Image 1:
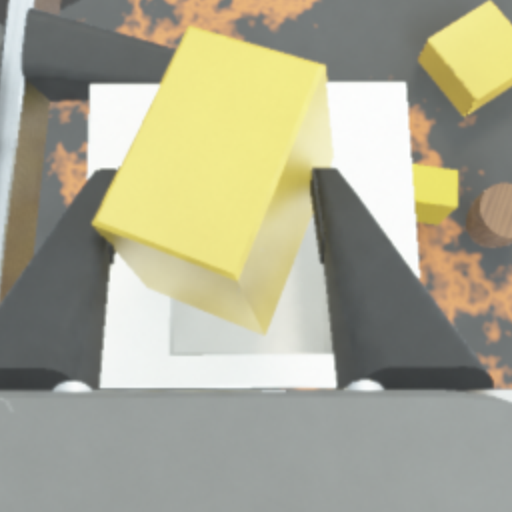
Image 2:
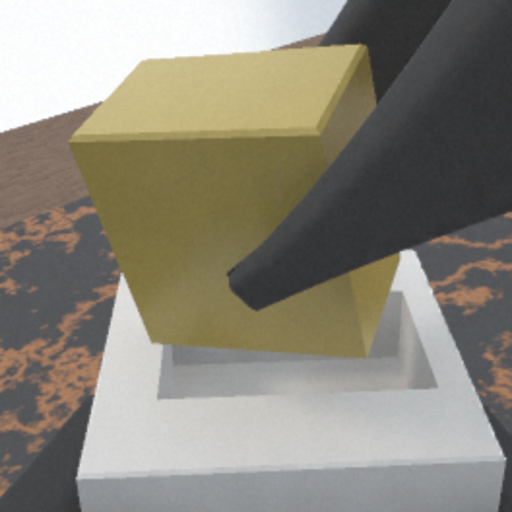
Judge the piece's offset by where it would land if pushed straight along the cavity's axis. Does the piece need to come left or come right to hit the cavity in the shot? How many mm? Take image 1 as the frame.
Right, 1.5 mm
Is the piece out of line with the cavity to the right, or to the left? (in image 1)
left
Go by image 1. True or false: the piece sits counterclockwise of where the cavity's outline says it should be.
False.
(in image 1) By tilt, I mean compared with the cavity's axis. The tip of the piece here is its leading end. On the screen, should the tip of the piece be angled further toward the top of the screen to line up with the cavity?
Yes
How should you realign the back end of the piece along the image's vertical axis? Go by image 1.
Tilt it down
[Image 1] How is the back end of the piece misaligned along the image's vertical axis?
Tilted up
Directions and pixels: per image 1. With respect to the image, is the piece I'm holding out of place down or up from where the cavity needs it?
up
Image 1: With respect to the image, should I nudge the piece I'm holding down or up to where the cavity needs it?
down
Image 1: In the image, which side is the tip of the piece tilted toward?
Right
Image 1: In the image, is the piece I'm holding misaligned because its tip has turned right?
Yes
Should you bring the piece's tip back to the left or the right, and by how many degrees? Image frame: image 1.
The left, 9°
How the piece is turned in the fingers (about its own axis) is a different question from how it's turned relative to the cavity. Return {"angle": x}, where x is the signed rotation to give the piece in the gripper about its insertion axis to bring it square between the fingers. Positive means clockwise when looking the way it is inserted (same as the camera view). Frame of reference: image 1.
{"angle": -24}
